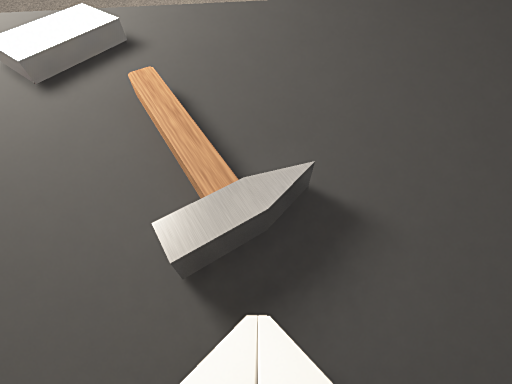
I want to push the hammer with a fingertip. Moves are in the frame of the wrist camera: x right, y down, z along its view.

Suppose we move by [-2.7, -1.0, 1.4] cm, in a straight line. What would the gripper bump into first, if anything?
Nothing

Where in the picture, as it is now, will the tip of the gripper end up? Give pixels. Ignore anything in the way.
[202, 285]

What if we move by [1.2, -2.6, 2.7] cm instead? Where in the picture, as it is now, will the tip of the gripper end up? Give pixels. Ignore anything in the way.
[279, 246]

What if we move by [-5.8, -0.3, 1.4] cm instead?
[139, 298]

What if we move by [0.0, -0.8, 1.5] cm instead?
[257, 288]
